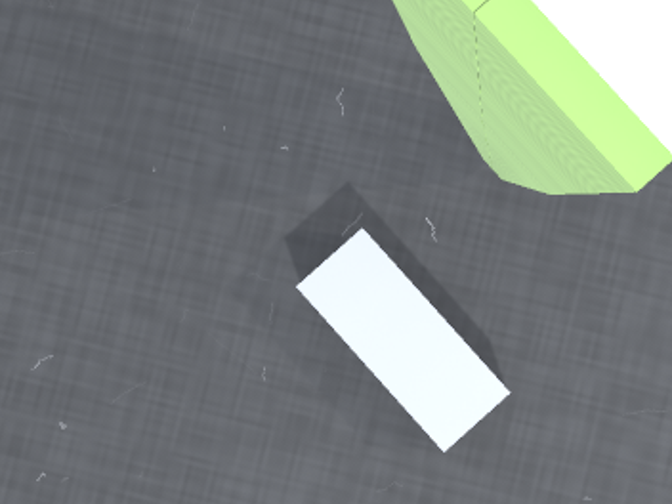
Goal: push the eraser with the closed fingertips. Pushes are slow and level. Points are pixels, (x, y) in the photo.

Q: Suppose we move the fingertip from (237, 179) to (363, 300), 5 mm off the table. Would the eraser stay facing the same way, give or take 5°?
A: Yes.
